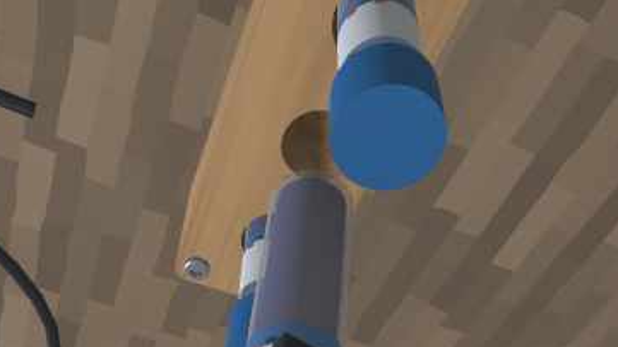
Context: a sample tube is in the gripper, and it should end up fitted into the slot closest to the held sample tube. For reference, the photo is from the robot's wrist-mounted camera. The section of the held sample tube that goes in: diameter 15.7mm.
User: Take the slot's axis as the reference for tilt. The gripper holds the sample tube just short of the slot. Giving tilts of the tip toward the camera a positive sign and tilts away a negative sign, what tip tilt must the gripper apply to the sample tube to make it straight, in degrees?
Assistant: -4°

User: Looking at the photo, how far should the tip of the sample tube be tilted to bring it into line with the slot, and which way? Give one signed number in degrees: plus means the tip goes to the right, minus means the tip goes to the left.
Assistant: -4°

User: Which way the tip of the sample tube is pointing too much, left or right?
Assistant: It points too much to the right.

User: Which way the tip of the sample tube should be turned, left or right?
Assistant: It should be turned to the left.

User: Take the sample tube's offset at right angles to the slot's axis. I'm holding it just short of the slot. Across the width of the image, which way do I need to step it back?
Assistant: To the right.

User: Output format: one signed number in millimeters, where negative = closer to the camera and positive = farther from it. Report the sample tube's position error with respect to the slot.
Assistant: -8.3

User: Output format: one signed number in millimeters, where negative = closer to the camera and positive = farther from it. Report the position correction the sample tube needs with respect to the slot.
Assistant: 8.3

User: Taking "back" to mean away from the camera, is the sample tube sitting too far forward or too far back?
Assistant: too far forward
